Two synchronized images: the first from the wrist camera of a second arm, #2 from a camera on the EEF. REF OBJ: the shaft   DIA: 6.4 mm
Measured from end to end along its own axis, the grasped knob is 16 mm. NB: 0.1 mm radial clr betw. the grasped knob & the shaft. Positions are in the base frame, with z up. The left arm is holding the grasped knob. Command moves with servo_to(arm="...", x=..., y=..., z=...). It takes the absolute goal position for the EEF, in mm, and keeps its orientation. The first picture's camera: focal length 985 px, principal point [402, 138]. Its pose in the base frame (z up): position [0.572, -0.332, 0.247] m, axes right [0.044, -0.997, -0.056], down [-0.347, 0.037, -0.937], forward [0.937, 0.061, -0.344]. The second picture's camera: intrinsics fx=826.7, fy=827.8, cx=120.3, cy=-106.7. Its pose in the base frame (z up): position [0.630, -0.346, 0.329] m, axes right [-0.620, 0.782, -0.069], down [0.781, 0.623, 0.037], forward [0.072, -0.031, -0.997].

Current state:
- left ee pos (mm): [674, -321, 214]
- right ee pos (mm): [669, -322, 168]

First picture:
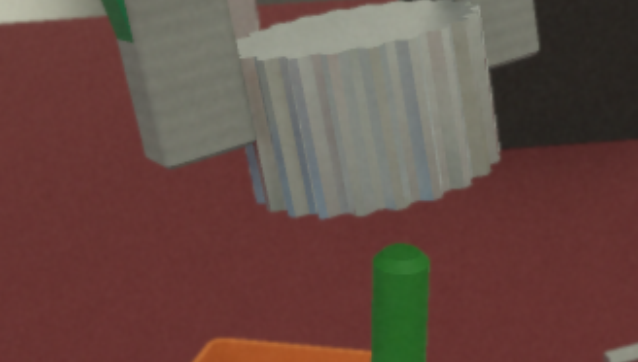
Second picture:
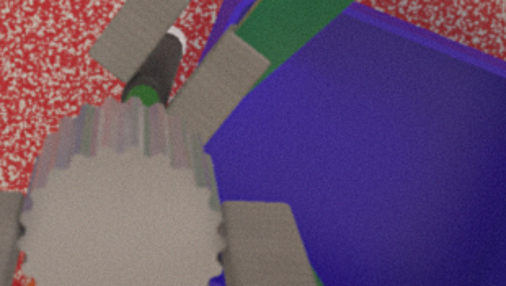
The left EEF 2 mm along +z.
servo_to(arm="left", x=674, y=-321, z=216)
